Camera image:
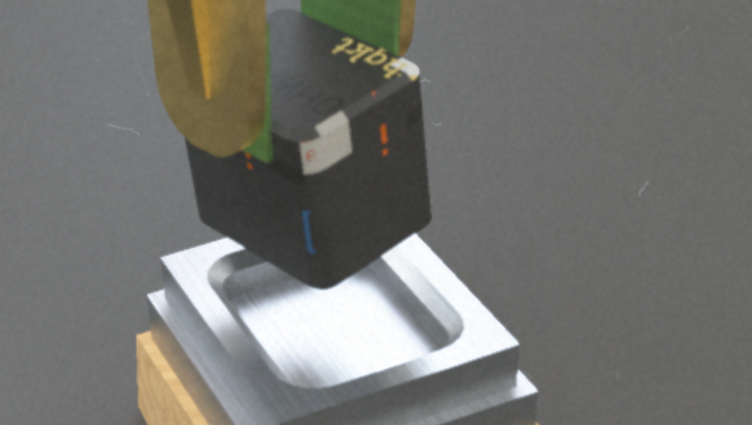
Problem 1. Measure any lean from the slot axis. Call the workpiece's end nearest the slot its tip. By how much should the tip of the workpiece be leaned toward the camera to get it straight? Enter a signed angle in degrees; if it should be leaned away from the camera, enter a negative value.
2°

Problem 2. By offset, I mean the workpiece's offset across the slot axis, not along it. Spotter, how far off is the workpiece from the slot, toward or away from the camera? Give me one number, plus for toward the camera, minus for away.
-1.8 mm

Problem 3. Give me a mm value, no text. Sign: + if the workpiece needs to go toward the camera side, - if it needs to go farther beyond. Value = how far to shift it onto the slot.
1.8

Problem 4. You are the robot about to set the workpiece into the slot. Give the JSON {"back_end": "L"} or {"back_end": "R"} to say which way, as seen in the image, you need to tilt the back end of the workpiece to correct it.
{"back_end": "R"}

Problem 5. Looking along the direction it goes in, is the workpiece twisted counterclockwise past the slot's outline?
Yes.

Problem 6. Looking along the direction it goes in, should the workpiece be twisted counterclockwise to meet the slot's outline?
No.

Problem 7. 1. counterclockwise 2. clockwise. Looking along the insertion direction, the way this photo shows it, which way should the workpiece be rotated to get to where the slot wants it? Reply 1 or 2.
2

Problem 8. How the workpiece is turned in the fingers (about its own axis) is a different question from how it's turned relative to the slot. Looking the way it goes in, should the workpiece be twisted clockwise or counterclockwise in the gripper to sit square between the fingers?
It should be twisted counterclockwise in the gripper.

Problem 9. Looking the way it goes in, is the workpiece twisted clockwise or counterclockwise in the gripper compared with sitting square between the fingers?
It's twisted clockwise in the gripper.

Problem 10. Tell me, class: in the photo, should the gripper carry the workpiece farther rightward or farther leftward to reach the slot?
It should carry it farther rightward.

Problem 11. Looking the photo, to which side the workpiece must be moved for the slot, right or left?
Right
